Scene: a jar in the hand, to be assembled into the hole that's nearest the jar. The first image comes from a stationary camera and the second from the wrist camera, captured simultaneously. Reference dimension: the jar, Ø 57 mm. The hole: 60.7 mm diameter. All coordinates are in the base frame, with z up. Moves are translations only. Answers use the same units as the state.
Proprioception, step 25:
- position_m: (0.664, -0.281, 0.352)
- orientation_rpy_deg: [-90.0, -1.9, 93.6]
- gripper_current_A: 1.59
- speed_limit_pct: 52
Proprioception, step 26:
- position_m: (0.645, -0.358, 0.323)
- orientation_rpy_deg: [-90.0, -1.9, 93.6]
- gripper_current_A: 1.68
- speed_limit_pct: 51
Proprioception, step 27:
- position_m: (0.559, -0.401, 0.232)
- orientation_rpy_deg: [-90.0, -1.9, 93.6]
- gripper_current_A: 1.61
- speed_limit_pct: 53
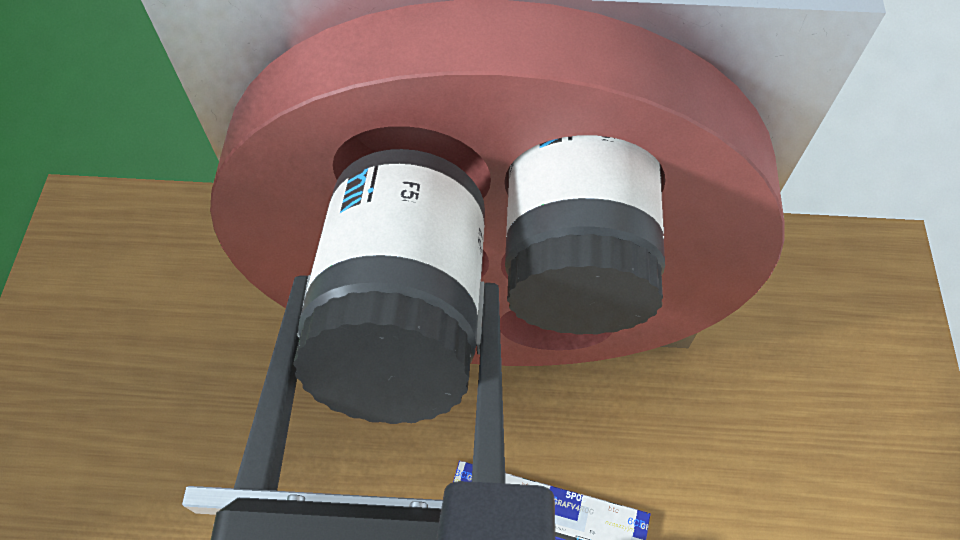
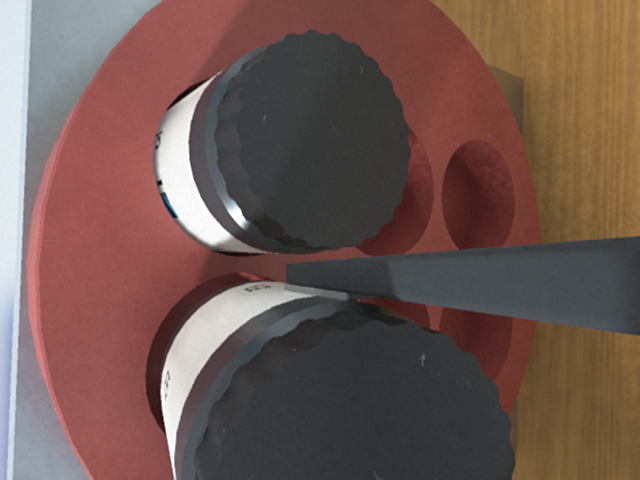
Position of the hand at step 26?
(0.645, -0.358, 0.323)

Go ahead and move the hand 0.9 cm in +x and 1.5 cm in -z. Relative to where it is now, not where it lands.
(0.009, 0.000, -0.015)
